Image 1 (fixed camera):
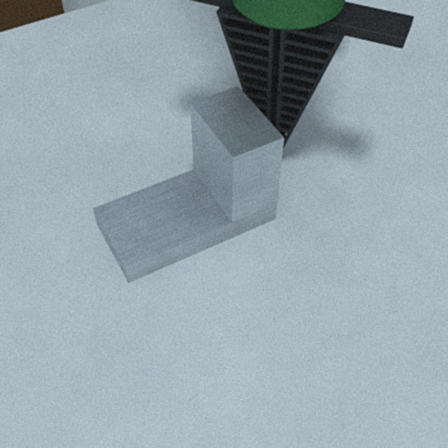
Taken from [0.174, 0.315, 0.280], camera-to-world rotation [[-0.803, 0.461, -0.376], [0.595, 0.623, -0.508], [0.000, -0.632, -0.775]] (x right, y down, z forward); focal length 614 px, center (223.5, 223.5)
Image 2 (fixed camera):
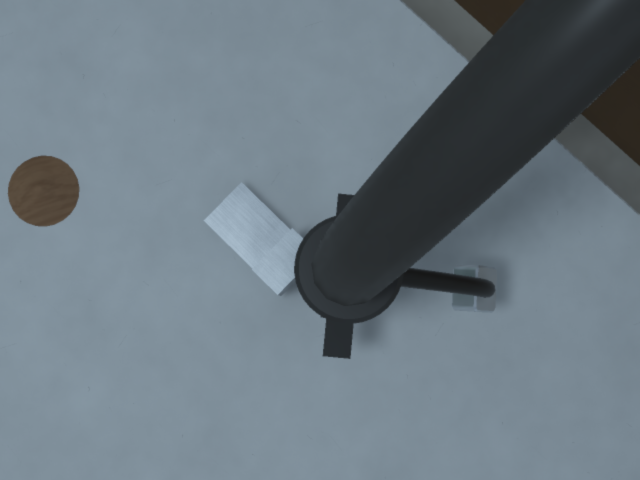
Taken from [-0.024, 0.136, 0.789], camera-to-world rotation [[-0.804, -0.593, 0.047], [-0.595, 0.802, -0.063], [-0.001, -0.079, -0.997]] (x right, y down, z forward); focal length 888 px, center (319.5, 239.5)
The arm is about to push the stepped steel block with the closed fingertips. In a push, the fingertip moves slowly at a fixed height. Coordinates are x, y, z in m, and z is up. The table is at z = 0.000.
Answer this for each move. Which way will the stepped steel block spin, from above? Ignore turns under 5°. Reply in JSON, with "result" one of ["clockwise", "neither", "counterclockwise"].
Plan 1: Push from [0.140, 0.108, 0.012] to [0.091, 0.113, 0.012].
{"result": "neither"}
